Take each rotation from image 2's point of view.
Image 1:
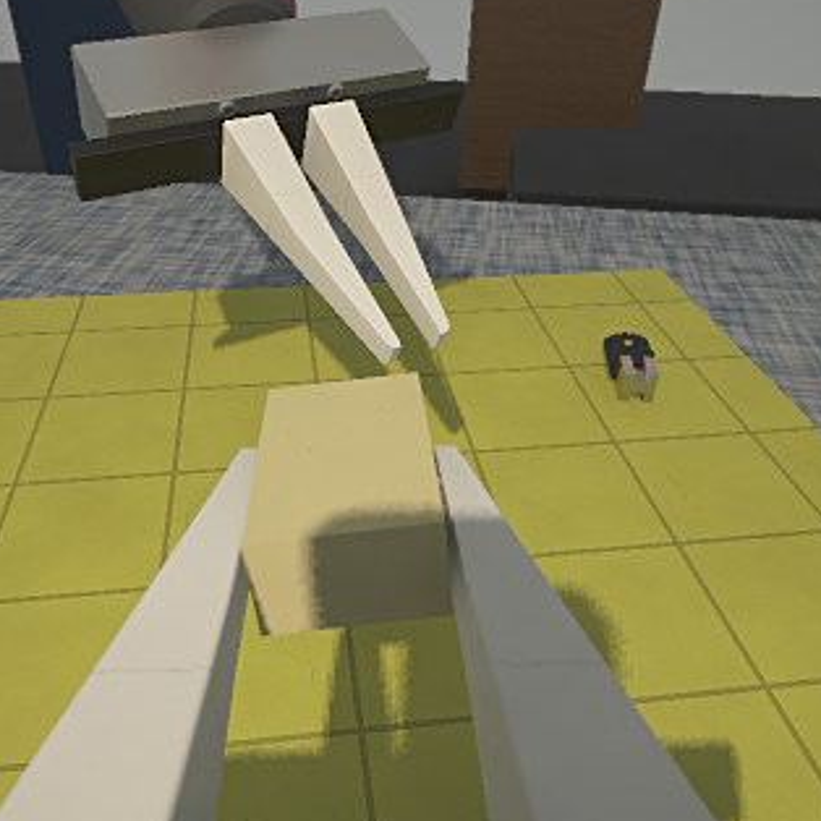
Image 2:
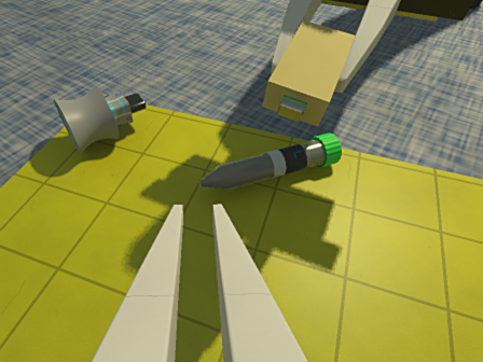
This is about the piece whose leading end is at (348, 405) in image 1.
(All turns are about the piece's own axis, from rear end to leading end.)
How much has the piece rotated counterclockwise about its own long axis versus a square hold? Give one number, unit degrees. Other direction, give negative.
-7
